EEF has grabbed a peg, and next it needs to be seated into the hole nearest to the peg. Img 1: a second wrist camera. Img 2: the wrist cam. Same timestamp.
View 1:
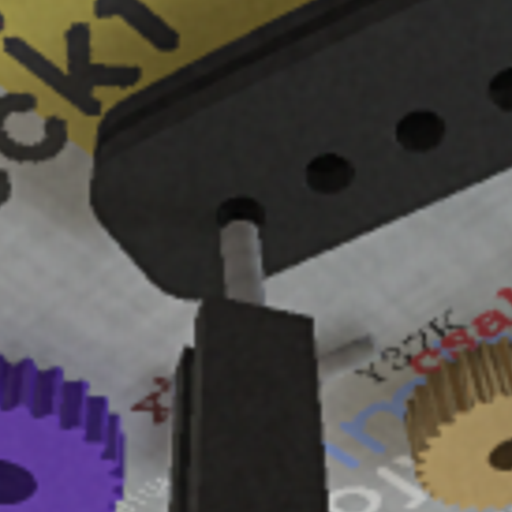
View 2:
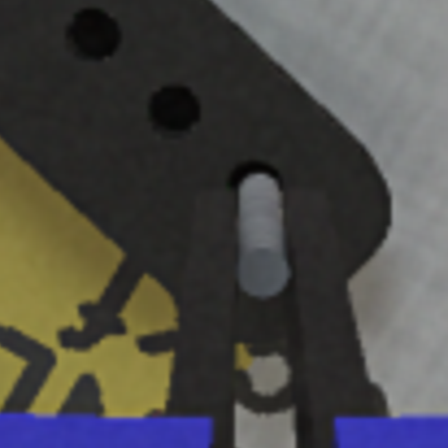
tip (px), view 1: (240,234)
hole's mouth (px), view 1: (240,216)
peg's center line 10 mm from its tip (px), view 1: (244,281)
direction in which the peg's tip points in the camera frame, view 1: [-0.04, -0.68, 0.74]
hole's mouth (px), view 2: (254,187)
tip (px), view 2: (259,194)
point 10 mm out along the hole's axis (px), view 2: (254,206)
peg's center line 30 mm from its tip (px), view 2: (262,266)
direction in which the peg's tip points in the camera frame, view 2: [0.00, -0.13, 0.99]
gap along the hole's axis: 3.4 mm
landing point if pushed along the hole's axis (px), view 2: (259,187)
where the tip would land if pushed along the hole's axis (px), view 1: (238,219)
